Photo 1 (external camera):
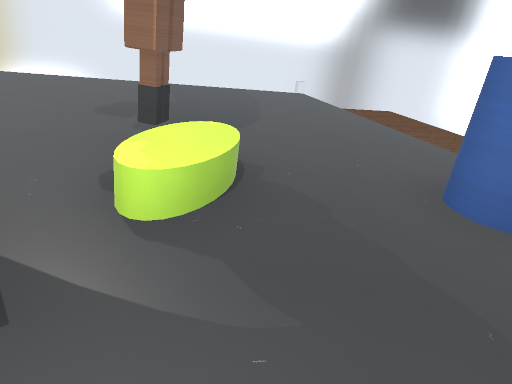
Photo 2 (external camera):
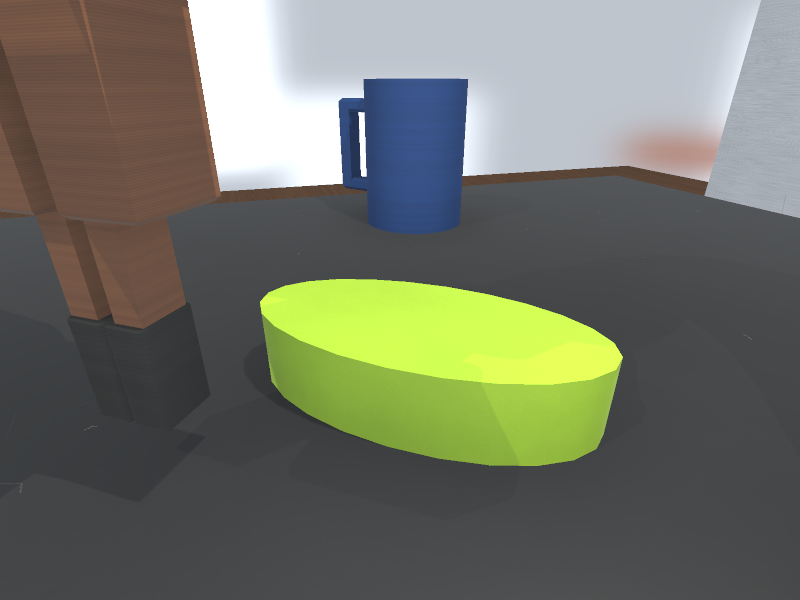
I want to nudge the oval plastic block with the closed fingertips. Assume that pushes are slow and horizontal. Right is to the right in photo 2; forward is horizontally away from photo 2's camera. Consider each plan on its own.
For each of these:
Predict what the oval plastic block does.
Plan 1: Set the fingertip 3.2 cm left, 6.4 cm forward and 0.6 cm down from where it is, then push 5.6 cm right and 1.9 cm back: It slides along with almost no turn.
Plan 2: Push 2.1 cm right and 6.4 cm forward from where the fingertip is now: It slides, and turns clockwise by about 25° (seen from above).
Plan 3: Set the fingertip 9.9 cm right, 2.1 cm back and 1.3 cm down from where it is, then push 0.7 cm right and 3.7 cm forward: It slides, and turns counterclockwise by about 25° (seen from above).
